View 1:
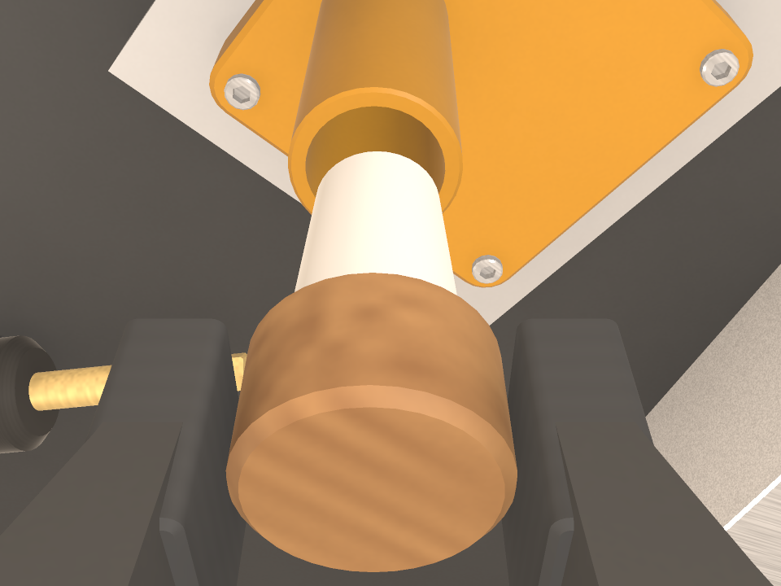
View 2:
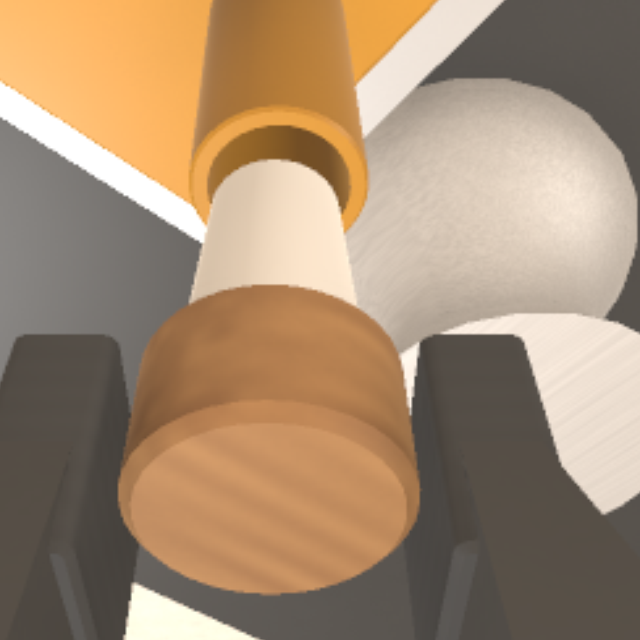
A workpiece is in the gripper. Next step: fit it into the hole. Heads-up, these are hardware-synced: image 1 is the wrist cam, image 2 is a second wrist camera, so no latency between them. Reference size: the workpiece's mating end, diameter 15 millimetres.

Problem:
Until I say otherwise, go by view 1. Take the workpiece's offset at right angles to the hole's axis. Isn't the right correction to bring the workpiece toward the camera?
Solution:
Yes
